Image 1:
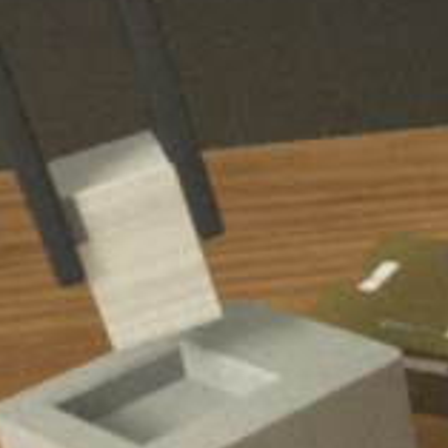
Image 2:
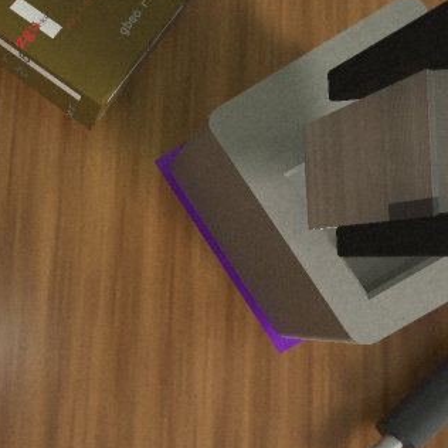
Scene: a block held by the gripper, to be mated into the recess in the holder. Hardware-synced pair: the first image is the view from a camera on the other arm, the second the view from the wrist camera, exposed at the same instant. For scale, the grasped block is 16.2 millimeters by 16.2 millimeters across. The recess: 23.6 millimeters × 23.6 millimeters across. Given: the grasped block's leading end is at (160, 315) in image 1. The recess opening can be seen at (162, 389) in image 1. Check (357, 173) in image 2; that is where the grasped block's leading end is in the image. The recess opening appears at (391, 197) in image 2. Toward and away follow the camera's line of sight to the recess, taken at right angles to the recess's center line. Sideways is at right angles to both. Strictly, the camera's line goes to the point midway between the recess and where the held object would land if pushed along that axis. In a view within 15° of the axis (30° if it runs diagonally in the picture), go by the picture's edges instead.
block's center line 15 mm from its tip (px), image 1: (128, 225)
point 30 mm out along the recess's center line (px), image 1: (117, 194)
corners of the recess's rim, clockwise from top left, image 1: (49, 401), (179, 342), (275, 377), (143, 442)
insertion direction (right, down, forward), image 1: [0.11, 0.87, 0.49]
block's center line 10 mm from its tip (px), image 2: (406, 161)
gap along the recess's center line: 7.5 mm
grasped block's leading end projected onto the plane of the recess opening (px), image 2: (330, 186)
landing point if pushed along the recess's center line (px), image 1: (171, 361)
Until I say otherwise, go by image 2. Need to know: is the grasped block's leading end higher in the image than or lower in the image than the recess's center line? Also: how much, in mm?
5.6 mm higher
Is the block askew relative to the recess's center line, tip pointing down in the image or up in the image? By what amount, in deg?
7 deg up
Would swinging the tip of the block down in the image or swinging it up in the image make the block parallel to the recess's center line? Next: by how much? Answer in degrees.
7 deg down
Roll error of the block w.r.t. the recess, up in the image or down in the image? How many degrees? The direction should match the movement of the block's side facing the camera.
26 deg up
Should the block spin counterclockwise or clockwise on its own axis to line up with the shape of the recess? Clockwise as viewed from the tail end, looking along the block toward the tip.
counterclockwise
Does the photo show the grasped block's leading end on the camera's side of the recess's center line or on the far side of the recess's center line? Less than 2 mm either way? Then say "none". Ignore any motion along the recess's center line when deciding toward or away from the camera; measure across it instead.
camera's side
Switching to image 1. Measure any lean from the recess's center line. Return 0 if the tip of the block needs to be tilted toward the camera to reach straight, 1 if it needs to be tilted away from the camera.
0
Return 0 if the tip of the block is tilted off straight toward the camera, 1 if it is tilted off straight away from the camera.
1
